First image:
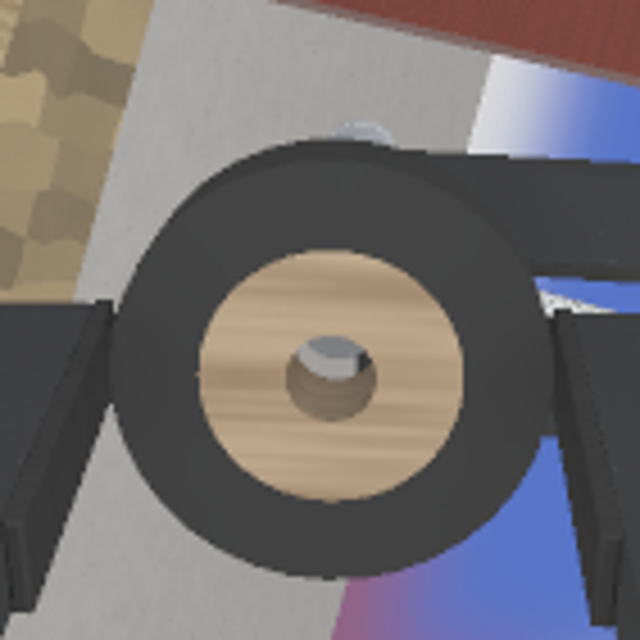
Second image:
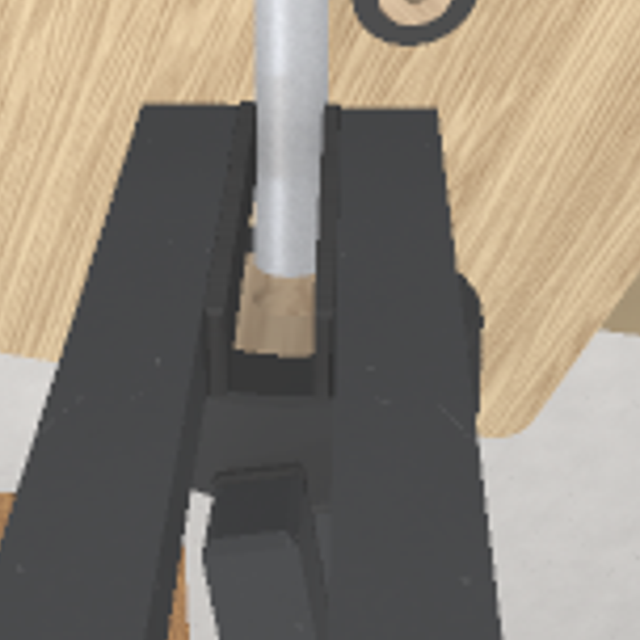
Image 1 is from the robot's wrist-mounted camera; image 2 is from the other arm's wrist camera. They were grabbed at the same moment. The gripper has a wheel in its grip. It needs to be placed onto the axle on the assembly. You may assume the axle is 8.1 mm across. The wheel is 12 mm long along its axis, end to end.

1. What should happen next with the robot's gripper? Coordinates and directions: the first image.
It's lined up and straight, so slide it straight on.

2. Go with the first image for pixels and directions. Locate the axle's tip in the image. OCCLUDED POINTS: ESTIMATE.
(338, 324)

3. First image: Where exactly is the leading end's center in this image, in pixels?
(336, 339)

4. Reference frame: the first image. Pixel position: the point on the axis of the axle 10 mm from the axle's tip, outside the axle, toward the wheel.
(333, 355)

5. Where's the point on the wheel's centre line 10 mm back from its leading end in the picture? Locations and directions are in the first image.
(331, 371)

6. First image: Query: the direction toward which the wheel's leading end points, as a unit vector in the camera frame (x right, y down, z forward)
[0.02, -0.27, 0.96]

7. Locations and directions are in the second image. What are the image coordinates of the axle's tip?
(290, 261)

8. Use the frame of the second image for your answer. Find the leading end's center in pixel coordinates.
(291, 297)

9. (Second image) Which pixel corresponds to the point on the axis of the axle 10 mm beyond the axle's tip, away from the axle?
(290, 339)

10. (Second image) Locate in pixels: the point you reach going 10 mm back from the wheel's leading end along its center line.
(291, 375)

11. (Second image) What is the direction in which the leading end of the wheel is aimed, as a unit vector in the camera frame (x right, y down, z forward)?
[0.01, -0.96, -0.27]

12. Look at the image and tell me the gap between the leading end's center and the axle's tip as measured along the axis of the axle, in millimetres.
4.6 mm

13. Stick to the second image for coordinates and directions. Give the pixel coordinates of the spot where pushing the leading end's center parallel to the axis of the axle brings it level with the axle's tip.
(291, 261)

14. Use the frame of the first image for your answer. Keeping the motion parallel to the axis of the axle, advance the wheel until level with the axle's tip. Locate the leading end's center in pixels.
(337, 325)

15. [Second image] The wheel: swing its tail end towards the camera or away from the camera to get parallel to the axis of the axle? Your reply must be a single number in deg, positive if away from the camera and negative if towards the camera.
0.0
